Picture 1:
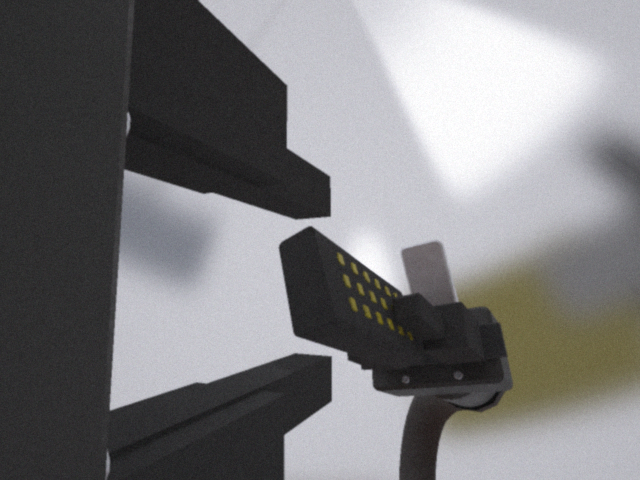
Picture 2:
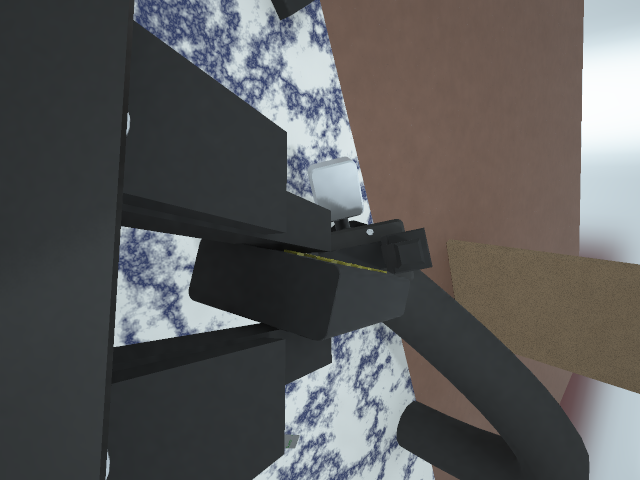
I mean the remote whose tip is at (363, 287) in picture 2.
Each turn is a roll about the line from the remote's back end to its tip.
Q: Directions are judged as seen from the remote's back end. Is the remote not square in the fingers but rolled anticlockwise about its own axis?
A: No
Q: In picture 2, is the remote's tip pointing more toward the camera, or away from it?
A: Away
